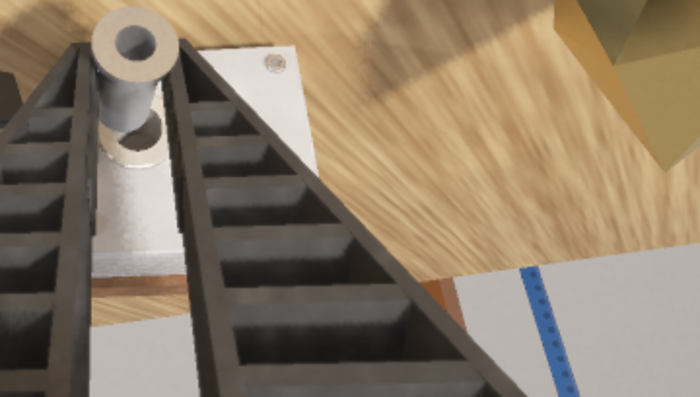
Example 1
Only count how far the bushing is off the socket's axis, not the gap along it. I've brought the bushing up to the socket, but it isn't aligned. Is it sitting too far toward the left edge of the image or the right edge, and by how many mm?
The left edge, 3 mm
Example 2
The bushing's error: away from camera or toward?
Toward the camera.
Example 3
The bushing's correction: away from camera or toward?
Away from the camera.
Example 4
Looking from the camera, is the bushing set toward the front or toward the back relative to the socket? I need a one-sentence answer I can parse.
It is set toward the front.
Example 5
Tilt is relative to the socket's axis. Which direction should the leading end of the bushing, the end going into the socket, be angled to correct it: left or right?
right
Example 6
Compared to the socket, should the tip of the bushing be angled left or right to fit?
Right.
